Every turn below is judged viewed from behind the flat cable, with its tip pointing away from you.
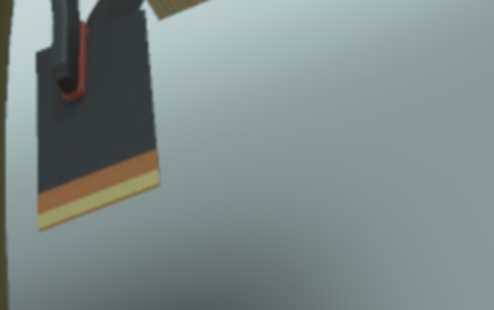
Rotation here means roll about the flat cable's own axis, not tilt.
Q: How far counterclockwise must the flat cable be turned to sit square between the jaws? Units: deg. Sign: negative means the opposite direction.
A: -2.8
